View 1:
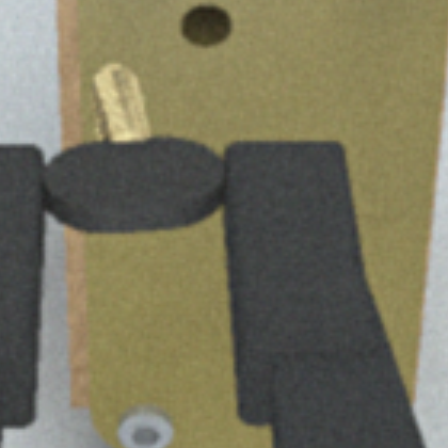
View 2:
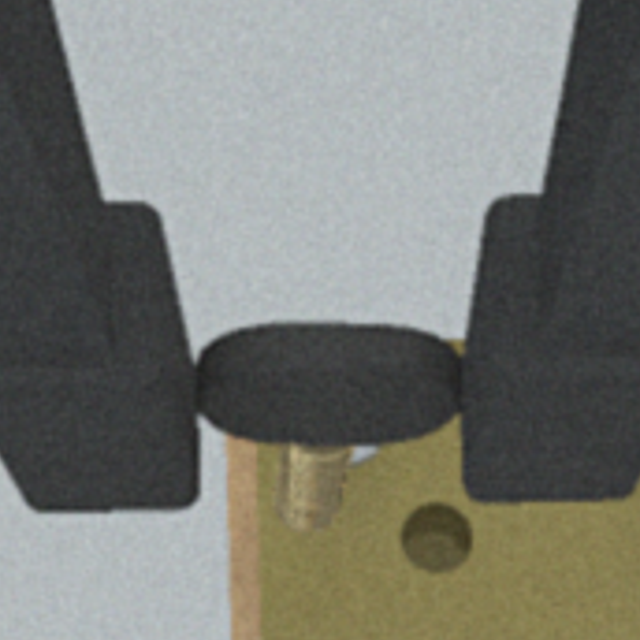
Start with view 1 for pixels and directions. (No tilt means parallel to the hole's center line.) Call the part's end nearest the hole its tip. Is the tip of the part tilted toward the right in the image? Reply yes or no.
no
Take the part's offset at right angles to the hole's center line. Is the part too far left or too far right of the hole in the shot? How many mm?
Left, 7.9 mm
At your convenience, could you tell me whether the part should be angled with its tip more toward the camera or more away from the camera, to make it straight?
Toward
